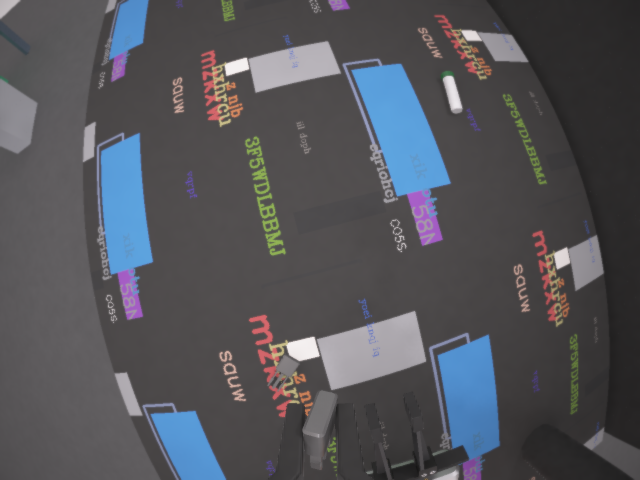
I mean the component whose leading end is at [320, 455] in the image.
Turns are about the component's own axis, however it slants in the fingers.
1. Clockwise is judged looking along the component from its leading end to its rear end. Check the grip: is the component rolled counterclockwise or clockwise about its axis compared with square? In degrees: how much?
Counterclockwise, 17°
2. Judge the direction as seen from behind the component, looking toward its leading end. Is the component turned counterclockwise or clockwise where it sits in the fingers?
Clockwise
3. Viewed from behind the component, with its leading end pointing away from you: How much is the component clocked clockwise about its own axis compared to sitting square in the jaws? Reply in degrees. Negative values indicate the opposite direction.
17
